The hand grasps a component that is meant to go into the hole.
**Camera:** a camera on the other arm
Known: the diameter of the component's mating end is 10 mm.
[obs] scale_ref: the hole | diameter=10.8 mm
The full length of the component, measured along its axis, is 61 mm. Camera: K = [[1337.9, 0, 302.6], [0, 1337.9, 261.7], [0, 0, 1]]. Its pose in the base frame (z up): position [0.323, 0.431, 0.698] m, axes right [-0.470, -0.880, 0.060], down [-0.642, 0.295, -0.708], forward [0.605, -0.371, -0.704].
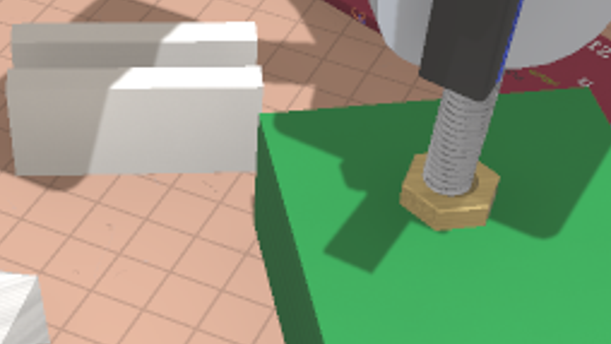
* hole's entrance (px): [451, 179]
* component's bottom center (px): [446, 179]
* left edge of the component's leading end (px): [422, 174]
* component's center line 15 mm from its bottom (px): [462, 120]
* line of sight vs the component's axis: 49 deg
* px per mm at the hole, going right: 5.1
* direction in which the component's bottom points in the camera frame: [-0.13, 0.69, 0.71]
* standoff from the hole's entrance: 3 mm
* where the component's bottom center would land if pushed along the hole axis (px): [444, 190]
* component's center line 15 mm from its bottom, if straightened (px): [457, 119]
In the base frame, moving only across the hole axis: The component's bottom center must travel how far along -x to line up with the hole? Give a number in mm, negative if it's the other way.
-2
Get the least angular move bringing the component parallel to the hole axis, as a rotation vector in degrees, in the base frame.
[-3, 3, 0]
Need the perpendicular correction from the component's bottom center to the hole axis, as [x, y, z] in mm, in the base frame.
[2.4, -3.2, 0.0]
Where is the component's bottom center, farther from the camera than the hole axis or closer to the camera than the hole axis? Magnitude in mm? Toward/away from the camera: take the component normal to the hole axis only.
closer, 4 mm
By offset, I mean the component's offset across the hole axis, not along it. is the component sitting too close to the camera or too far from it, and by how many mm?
too close to the camera, 4 mm
